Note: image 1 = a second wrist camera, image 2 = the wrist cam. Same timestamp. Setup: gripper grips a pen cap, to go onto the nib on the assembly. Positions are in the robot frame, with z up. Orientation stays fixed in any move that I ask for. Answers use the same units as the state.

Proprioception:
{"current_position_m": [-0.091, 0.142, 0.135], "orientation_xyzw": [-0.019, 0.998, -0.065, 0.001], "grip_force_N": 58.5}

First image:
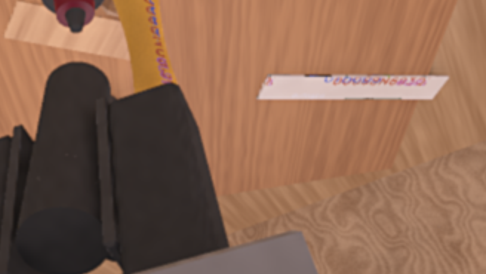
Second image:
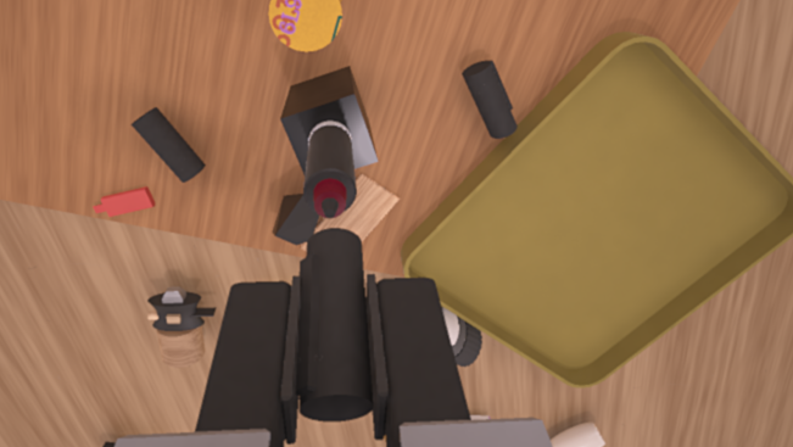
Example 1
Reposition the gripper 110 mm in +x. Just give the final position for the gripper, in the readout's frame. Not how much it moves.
[0.019, 0.142, 0.135]

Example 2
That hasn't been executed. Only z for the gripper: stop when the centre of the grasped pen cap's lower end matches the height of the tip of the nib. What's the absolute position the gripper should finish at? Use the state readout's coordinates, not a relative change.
[-0.091, 0.142, 0.118]
